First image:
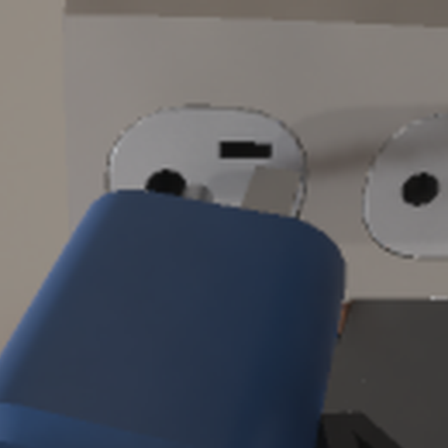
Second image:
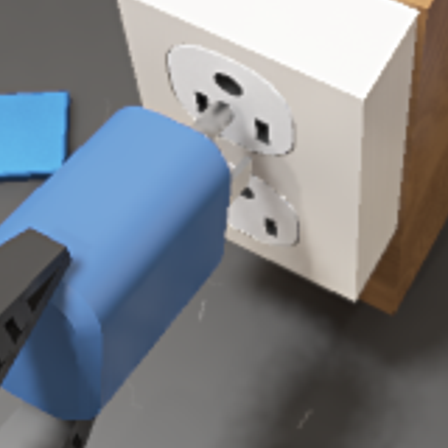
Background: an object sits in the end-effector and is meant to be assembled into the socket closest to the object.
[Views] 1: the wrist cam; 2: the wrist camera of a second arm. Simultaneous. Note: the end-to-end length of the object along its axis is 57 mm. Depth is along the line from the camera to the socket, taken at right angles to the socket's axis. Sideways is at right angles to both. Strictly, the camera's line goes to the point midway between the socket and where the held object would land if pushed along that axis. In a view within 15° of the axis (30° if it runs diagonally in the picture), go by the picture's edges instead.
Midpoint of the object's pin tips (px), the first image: [239, 203]
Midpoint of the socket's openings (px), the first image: [206, 187]
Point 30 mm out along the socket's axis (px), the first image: [220, 327]
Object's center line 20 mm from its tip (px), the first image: [205, 291]
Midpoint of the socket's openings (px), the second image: [230, 102]
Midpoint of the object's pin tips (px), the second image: [221, 133]
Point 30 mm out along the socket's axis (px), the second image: [140, 233]
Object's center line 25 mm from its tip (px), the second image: [144, 217]
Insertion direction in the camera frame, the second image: [0.47, -0.75, 0.46]
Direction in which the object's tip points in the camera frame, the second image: [0.45, -0.57, 0.69]
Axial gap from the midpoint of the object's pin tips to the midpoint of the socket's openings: 0.42 cm
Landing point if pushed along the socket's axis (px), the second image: [233, 116]
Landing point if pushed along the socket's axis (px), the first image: [237, 186]

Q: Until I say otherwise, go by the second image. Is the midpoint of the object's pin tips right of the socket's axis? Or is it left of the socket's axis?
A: Right

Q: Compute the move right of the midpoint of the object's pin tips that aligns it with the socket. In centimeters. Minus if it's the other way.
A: -0.17

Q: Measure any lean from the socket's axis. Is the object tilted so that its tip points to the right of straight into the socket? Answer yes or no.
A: yes

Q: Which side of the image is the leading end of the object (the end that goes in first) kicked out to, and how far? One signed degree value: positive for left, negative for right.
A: -6.1°

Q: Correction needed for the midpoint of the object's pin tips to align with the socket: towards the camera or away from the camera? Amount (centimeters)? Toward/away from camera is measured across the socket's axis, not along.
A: 0.40 cm towards

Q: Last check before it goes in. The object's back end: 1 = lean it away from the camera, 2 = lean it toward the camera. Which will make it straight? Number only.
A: 1

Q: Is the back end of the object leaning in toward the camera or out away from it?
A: toward
